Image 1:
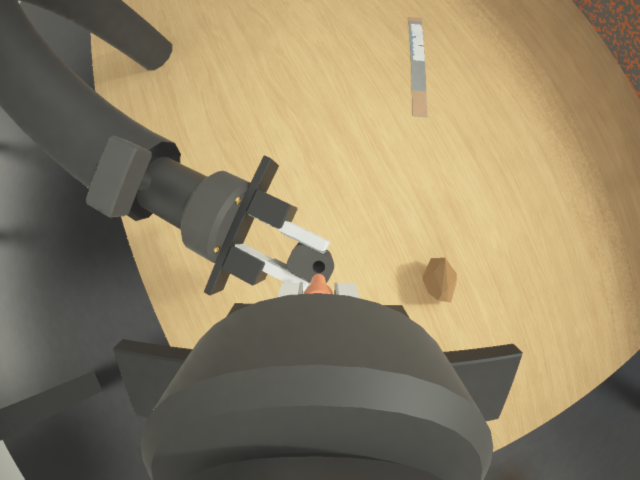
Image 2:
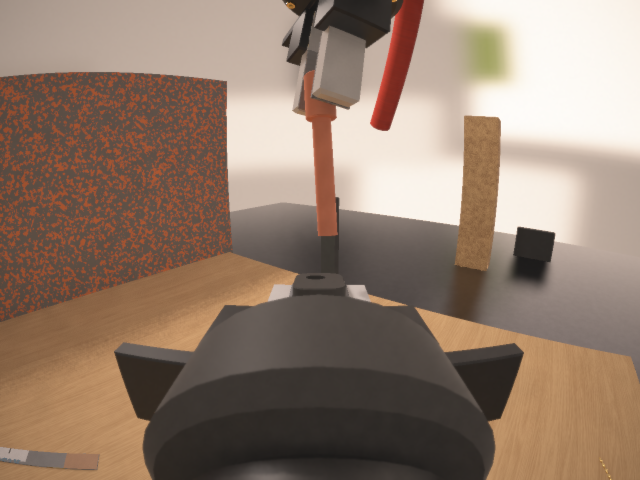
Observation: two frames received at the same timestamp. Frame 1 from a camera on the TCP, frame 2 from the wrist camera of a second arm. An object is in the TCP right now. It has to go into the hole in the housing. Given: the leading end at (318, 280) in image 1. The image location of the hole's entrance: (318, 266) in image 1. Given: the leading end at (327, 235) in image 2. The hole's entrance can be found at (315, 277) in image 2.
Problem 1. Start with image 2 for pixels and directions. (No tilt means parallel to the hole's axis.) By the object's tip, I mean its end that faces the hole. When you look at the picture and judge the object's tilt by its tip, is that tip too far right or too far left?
The tip is too far right.

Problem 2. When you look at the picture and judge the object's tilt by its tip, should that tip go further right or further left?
The tip should go further left.

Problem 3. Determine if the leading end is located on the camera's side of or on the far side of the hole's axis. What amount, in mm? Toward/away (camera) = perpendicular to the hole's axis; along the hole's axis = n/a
far side, 2.1 mm
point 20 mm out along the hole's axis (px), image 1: (318, 272)
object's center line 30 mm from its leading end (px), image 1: (318, 289)
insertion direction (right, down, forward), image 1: [0.00, -0.07, 1.00]
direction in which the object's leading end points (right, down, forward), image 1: [-0.01, -0.01, 1.00]
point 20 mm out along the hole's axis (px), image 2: (315, 227)
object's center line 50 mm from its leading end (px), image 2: (320, 112)
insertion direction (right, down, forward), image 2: [0.00, 1.00, 0.08]
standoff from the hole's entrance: 16.8 mm
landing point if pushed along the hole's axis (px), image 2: (327, 276)
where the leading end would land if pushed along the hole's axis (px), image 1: (318, 275)

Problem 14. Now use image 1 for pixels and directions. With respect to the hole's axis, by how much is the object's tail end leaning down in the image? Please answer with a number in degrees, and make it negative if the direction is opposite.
-4

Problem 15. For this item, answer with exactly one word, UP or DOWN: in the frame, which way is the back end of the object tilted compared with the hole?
UP

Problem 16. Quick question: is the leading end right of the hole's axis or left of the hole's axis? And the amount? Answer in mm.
left, 0.2 mm

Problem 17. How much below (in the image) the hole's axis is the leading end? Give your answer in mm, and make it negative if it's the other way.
5.2

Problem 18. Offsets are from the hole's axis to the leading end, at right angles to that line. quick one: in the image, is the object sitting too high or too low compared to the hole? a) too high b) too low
b
